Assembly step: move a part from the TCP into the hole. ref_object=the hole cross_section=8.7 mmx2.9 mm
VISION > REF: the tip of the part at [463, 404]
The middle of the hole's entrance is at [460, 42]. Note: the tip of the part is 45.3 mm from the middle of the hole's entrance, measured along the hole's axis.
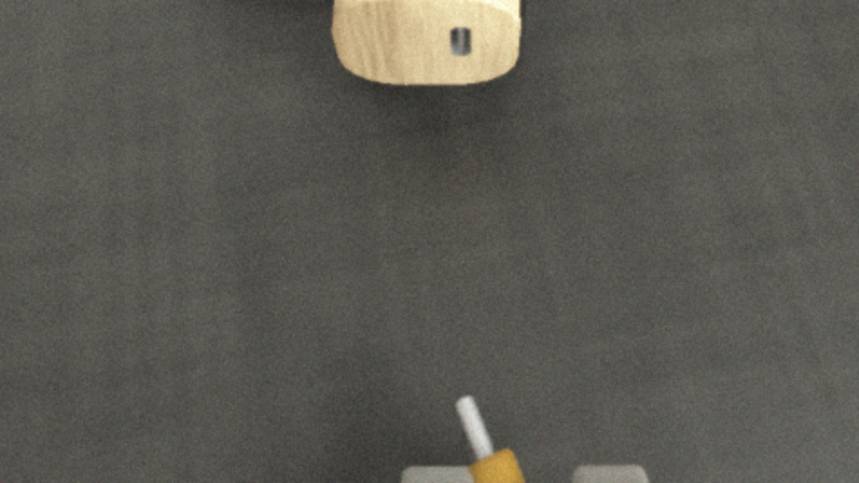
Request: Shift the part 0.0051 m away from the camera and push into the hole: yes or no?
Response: No. That move goes the wrong way. Swing the part's rear end 23° left and 4° away from the camera, pivoting on its tip. Shift the part 0.0051 m towards the camera. Then guide it straight in.
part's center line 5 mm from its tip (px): [480, 447]
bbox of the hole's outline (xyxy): [449, 27, 471, 56]
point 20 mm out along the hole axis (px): [460, 181]
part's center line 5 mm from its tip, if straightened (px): [462, 452]
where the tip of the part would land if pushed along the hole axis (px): [464, 58]
